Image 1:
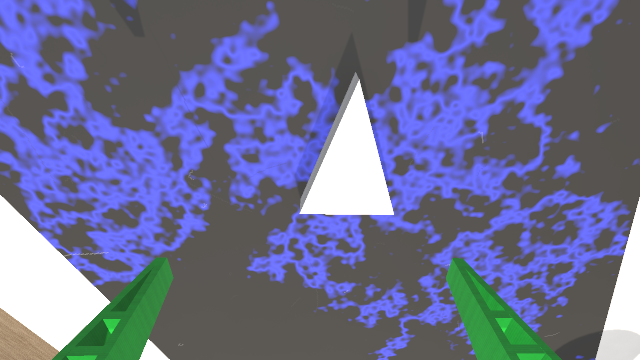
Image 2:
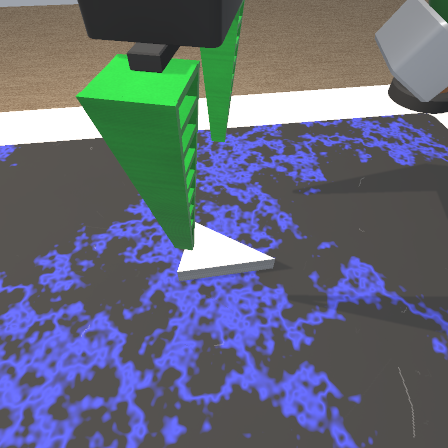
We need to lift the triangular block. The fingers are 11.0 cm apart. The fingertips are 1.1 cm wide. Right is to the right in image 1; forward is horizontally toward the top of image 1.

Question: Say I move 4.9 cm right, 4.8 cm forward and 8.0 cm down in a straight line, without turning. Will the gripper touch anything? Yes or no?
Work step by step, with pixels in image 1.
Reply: Path of the gripper's tip: (311, 268) to (403, 87)
Height above the table: 6.6 cm to -1.4 cm
After 8.7 cm, a finger hits the table at (507, 102).
Answer: Yes
